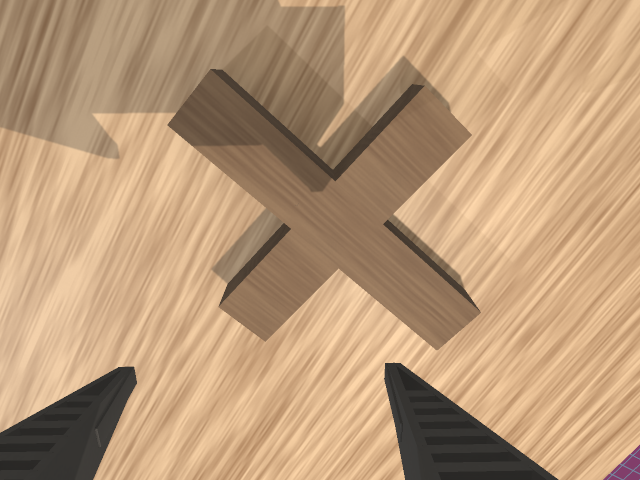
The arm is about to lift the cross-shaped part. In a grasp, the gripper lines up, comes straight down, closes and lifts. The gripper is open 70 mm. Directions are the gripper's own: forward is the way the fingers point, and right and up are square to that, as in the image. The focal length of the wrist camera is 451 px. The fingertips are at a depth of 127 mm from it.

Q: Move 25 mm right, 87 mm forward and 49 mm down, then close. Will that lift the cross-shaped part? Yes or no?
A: No

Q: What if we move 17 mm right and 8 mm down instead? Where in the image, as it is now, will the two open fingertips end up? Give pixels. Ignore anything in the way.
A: [198, 396] and [441, 392]
